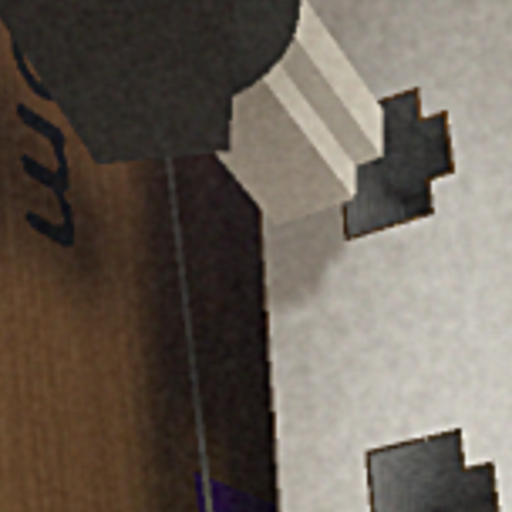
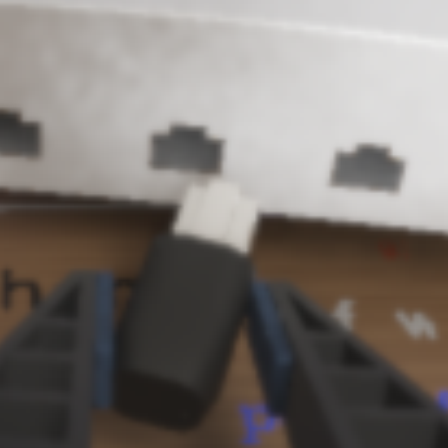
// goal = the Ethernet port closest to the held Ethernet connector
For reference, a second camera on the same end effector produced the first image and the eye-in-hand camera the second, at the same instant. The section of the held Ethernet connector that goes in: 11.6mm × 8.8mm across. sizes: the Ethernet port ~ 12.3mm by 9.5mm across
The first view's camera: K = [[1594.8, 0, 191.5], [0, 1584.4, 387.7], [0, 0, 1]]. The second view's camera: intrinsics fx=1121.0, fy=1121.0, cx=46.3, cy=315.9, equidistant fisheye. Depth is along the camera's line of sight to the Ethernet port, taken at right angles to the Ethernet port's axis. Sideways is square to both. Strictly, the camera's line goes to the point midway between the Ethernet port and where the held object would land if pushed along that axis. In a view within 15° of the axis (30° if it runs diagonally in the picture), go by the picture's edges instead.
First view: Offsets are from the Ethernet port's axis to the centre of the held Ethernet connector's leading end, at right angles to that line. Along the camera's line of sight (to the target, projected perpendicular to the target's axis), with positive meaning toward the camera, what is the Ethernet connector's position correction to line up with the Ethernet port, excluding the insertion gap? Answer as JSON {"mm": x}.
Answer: {"mm": -5.8}
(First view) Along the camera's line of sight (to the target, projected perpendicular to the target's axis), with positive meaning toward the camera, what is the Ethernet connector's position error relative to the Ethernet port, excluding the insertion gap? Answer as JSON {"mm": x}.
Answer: {"mm": 5.8}
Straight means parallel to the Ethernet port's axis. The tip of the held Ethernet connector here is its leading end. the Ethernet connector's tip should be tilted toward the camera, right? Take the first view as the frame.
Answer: no
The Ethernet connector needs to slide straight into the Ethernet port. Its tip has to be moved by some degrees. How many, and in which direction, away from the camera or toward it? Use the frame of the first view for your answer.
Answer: 12 degrees, away from the camera.
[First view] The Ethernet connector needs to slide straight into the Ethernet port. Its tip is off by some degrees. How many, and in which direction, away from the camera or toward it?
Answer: 12 degrees, toward the camera.
